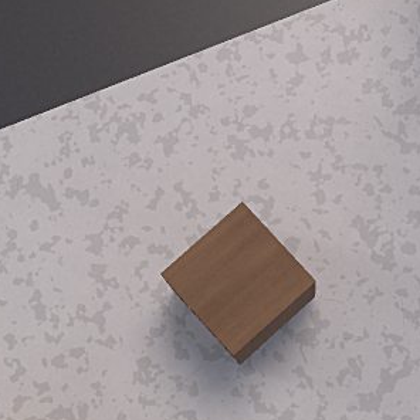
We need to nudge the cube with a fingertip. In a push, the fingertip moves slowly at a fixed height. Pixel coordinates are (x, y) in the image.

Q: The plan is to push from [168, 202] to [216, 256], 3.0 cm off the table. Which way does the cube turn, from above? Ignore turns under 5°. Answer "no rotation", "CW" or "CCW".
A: no rotation
